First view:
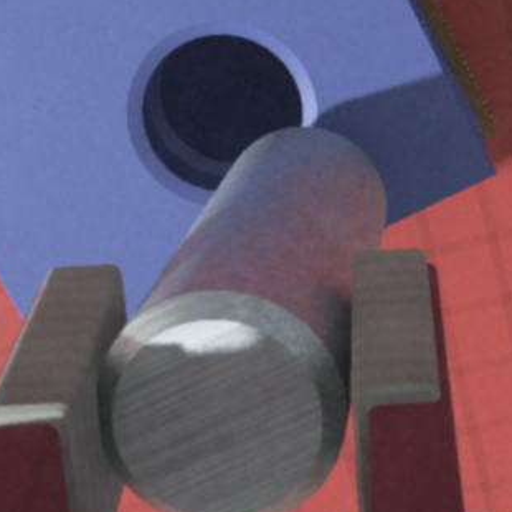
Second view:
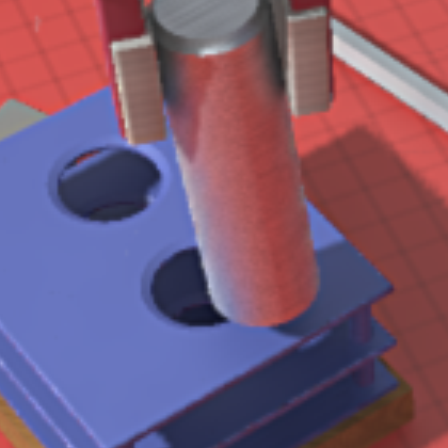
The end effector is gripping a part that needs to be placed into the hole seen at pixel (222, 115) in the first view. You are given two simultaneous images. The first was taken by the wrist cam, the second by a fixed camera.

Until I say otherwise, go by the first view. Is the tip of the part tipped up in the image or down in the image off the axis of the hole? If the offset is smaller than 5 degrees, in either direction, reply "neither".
neither
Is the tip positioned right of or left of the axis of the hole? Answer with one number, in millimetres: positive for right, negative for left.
12
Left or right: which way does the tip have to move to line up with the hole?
left
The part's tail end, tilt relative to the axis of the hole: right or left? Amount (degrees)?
left, 3 degrees
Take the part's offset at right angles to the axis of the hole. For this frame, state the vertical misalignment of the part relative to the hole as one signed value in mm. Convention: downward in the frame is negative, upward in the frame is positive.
-11 mm
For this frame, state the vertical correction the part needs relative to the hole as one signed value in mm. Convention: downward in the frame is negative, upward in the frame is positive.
+11 mm
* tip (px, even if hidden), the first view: x=306, y=203
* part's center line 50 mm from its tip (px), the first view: x=258, y=318
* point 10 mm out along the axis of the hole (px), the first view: x=214, y=129
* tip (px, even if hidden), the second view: x=266, y=290
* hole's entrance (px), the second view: x=204, y=282
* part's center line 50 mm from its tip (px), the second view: x=229, y=116
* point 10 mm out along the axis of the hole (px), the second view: x=199, y=250
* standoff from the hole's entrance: 7 mm
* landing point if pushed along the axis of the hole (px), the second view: x=268, y=312
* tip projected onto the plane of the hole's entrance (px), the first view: x=308, y=191
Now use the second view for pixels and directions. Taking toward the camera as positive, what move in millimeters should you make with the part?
-11 mm
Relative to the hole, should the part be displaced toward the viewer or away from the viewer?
Away from the viewer
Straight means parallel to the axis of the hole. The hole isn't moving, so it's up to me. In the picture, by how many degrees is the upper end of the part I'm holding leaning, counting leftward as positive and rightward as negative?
3°
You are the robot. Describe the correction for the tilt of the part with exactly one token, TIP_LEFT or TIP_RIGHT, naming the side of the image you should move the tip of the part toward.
TIP_LEFT
